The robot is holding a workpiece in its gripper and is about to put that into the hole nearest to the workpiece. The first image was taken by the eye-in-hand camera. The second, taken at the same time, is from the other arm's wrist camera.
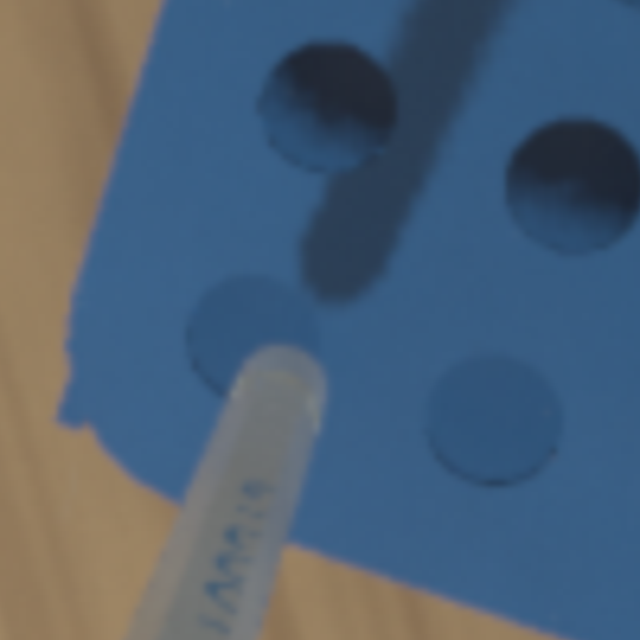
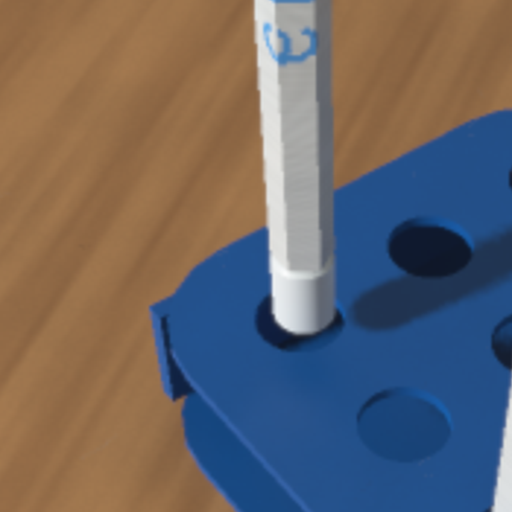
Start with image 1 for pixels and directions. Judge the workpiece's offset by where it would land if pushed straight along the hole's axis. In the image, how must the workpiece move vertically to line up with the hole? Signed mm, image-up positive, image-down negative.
+3.3 mm
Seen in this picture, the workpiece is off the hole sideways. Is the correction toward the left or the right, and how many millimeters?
Toward the left, 3.7 mm
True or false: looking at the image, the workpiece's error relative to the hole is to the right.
True
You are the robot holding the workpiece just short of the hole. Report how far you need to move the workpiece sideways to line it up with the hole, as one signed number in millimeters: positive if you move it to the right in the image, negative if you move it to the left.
-3.7 mm
